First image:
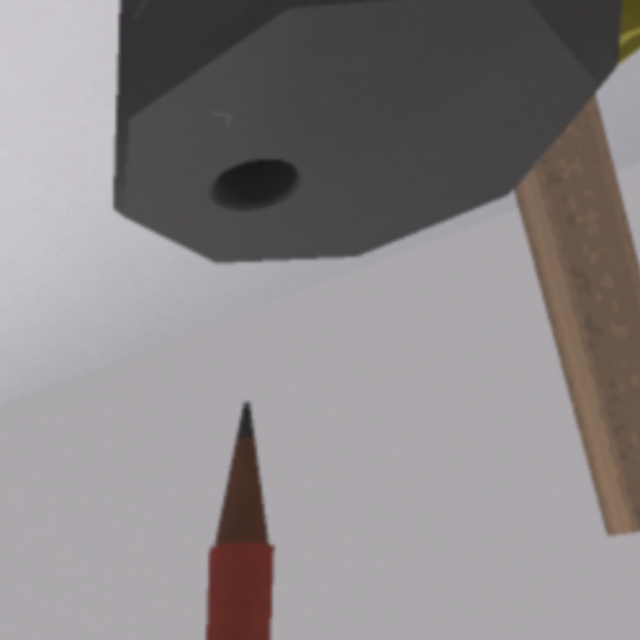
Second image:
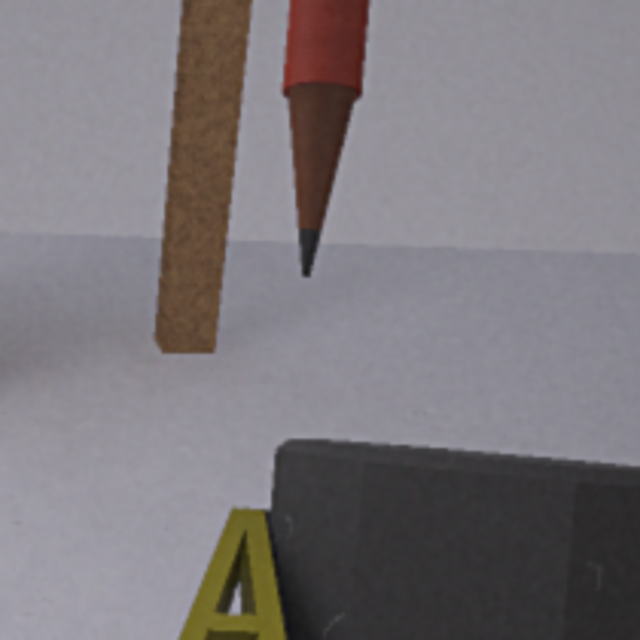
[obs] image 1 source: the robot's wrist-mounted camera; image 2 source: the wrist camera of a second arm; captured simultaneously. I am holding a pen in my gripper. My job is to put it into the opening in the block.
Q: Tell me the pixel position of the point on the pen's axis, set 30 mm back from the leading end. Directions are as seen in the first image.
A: (238, 625)
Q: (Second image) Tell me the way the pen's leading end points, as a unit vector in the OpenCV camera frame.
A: [-0.08, 1.00, 0.02]
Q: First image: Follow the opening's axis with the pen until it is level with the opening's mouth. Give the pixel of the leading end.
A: (251, 269)
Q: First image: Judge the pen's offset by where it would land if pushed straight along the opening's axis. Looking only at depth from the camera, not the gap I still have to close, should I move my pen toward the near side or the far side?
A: Toward the near side.
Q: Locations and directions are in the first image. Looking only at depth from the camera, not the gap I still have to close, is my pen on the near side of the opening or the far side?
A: It's on the far side.
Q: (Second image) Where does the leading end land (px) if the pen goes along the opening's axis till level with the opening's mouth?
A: (292, 439)
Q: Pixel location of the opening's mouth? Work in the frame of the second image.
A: (428, 449)
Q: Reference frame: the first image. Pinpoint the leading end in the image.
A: (246, 402)
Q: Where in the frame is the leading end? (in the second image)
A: (306, 276)
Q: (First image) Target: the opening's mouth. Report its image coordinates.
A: (254, 186)
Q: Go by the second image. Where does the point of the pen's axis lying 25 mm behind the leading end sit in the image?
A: (326, 42)
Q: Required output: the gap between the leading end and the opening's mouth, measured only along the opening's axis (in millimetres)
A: 17.6 mm
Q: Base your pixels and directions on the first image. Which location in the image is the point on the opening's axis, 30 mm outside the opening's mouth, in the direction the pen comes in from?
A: (244, 456)
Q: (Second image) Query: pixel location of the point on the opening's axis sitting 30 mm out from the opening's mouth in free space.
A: (451, 192)
